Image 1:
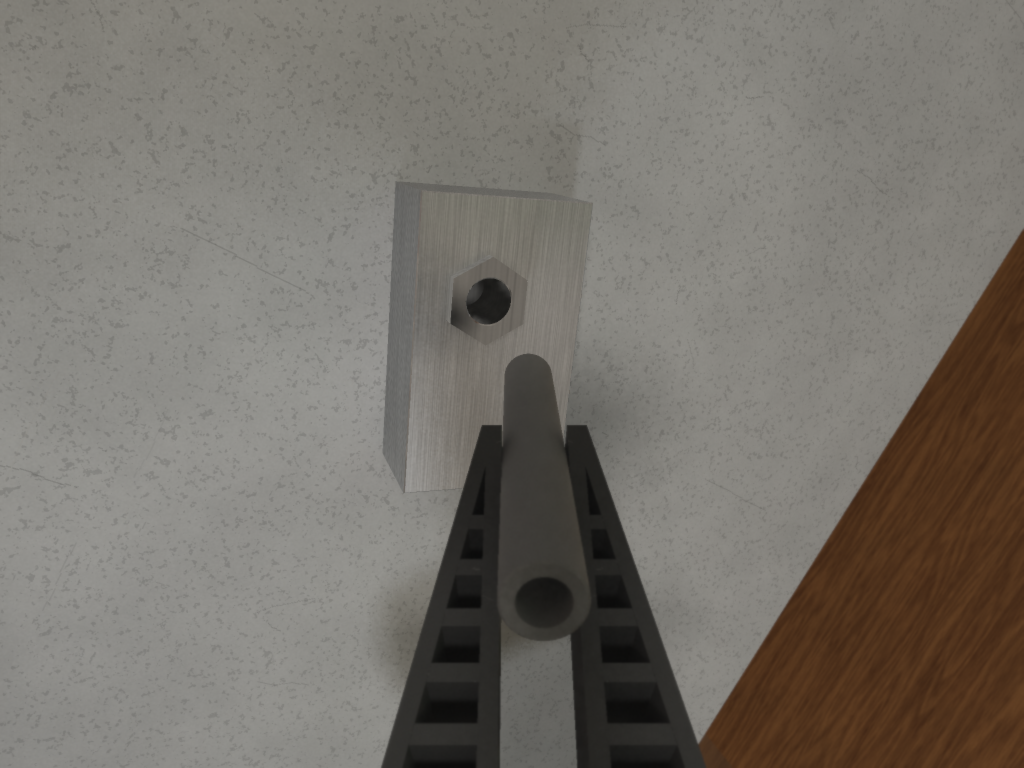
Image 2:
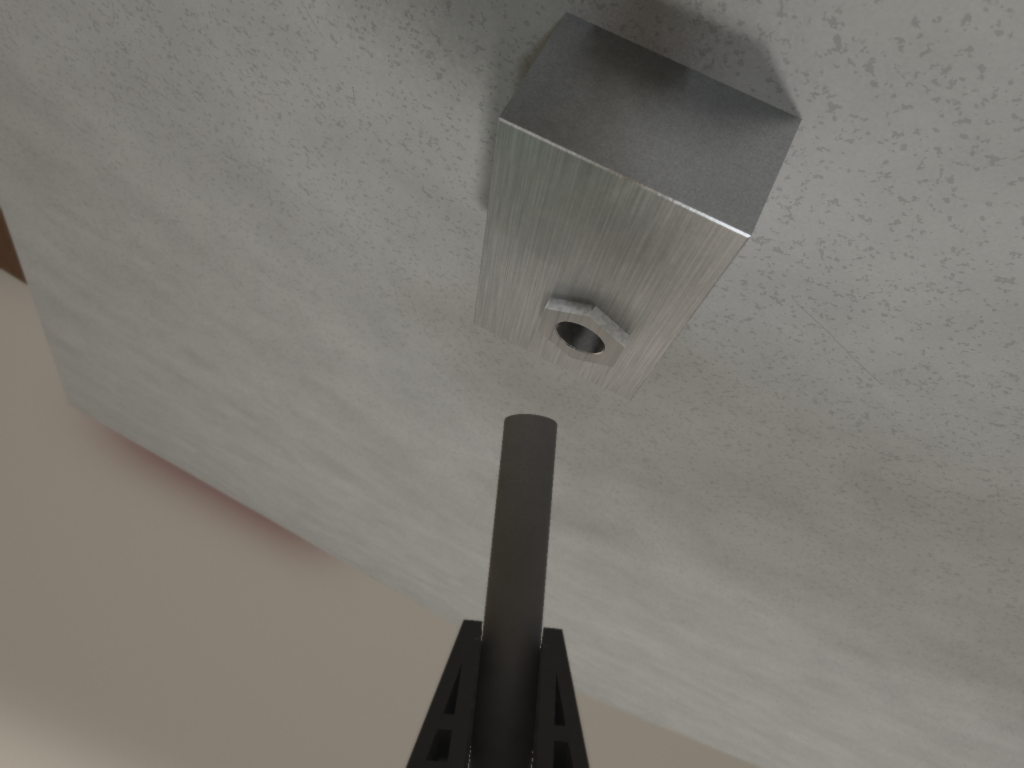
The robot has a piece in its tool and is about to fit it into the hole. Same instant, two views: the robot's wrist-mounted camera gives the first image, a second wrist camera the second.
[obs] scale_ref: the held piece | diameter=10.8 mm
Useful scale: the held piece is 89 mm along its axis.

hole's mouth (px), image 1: (489, 301)
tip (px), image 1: (528, 376)
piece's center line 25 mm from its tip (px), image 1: (530, 413)
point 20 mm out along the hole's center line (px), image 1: (517, 320)
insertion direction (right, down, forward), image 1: [-0.36, -0.32, 0.88]
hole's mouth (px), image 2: (579, 338)
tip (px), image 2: (530, 422)
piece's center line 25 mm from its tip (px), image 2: (519, 546)
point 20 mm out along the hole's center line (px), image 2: (542, 411)
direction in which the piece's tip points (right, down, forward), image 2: [0.09, -0.93, 0.36]
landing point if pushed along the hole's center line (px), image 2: (585, 315)
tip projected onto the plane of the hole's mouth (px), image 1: (488, 344)
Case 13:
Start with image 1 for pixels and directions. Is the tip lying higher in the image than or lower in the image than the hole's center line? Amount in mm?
lower, 11.1 mm
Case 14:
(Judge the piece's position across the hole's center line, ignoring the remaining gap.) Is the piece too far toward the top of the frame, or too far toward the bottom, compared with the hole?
Too far toward the bottom
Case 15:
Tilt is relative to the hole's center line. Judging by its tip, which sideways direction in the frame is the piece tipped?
Right
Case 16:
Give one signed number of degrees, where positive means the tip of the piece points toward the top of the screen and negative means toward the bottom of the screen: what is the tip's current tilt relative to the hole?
-2
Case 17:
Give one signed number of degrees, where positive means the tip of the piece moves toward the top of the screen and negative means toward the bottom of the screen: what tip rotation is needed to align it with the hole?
2
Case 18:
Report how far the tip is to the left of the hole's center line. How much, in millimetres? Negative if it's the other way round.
0.4
